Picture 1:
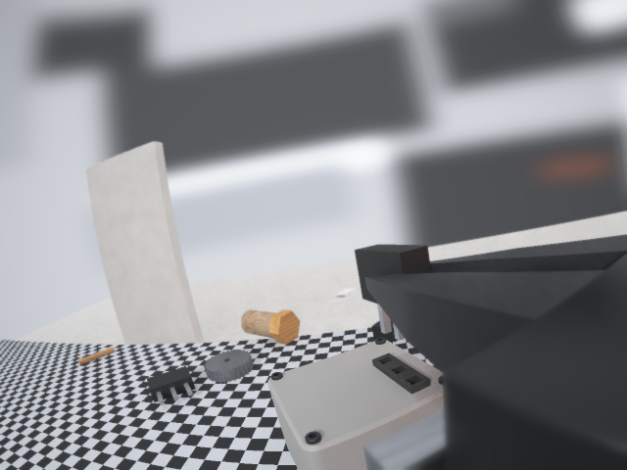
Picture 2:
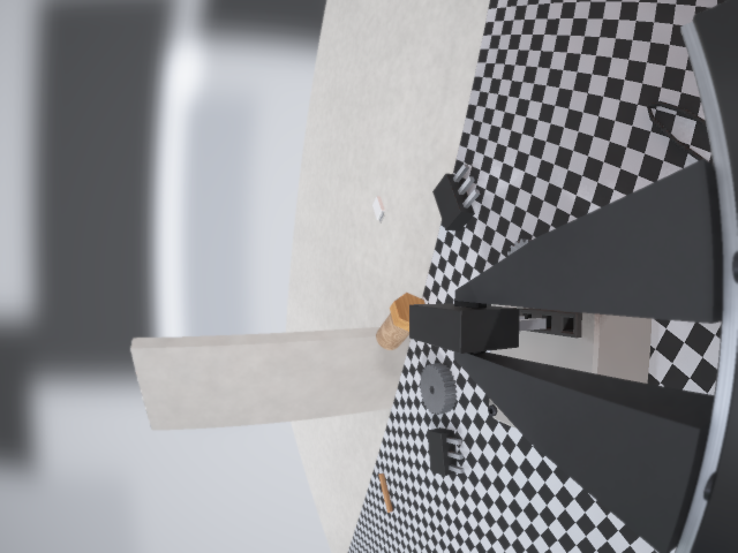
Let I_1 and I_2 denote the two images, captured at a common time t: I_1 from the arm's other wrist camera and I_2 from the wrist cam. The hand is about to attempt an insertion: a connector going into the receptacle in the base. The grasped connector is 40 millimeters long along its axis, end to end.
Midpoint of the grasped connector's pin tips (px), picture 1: (400, 338)
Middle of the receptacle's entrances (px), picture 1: (399, 368)
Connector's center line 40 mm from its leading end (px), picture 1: (387, 248)
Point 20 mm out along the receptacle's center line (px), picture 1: (394, 328)
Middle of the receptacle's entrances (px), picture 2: (545, 322)
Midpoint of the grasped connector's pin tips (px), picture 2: (521, 320)
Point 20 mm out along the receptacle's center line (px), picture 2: (510, 326)
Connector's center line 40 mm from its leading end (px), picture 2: (432, 326)
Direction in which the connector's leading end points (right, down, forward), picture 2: [0.94, 0.00, 0.34]
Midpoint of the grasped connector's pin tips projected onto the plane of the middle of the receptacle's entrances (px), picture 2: (547, 317)
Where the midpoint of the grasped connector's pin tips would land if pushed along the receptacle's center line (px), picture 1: (403, 367)

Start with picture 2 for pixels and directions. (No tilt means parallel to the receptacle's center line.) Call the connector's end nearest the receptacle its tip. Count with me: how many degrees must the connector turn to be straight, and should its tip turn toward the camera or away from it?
3 degrees, away from the camera.

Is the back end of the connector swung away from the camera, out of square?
Yes

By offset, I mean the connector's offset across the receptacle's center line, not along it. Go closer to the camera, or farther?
Farther.

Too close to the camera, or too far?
Too close.

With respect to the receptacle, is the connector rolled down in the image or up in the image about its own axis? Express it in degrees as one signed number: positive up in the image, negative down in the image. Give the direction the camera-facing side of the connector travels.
0

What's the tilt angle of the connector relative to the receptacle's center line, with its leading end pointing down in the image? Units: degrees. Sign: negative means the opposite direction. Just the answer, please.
2

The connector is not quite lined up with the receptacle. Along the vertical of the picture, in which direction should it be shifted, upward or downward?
Downward

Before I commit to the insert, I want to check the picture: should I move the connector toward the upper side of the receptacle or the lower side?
Move it toward the lower side in the picture.

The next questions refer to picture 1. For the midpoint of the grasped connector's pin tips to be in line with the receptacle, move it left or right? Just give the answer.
Left

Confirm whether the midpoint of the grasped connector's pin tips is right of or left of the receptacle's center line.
Right
